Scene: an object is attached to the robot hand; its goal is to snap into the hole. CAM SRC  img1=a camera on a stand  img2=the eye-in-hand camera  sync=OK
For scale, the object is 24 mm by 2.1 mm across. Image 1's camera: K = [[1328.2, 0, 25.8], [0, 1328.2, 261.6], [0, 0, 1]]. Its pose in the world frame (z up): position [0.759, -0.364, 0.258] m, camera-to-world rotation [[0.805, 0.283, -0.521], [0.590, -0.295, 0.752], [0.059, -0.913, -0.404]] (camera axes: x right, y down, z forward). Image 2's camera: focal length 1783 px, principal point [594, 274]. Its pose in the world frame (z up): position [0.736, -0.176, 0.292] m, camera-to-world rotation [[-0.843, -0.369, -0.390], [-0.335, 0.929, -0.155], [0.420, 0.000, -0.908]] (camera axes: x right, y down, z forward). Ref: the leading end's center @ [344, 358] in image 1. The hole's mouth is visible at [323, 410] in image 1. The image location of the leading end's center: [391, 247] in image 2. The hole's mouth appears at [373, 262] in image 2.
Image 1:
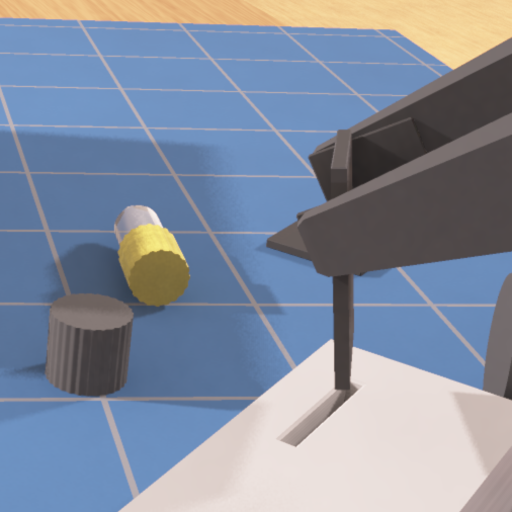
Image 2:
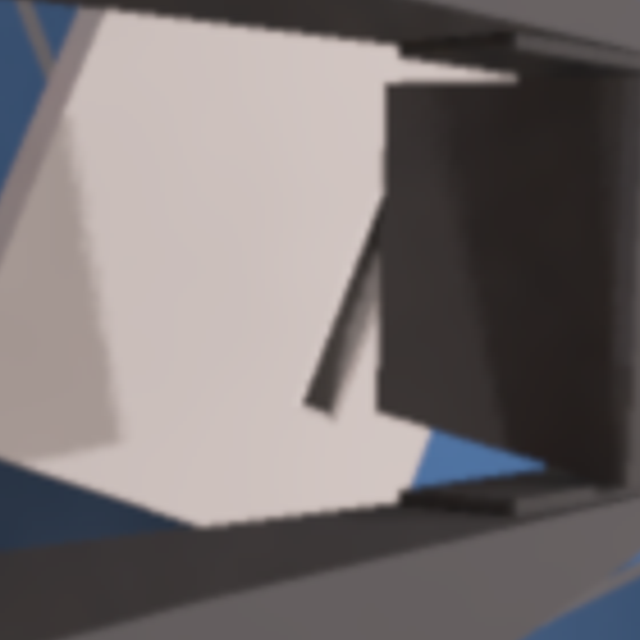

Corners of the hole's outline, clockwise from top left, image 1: [279, 438], [348, 378], [363, 383], [295, 445]
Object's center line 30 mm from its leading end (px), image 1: [341, 161]
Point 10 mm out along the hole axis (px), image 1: [333, 351]
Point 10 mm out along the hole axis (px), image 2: [416, 262]
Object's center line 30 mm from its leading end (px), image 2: [631, 282]
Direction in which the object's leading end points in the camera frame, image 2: [-0.56, -0.08, 0.82]
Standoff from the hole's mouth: 10 mm
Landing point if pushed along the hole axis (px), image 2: [351, 249]
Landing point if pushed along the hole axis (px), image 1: [334, 415]
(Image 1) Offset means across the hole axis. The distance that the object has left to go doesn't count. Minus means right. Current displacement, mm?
-2 mm
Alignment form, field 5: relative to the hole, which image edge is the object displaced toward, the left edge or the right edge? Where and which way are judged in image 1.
Right edge
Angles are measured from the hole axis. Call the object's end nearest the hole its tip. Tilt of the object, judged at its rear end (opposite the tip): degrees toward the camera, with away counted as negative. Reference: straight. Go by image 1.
-4°
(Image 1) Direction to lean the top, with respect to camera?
Toward the camera.
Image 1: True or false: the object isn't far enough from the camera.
True
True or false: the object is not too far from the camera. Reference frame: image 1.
True
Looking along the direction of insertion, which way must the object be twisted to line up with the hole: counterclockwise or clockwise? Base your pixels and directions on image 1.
clockwise
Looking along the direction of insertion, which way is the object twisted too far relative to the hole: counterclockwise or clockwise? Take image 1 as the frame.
counterclockwise
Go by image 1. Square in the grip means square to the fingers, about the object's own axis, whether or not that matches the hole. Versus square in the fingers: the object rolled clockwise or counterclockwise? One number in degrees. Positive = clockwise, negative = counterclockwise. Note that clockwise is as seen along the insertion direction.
0
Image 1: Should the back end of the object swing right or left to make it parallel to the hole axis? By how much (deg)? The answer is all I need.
Right, 10°
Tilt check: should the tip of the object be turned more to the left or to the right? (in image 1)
left
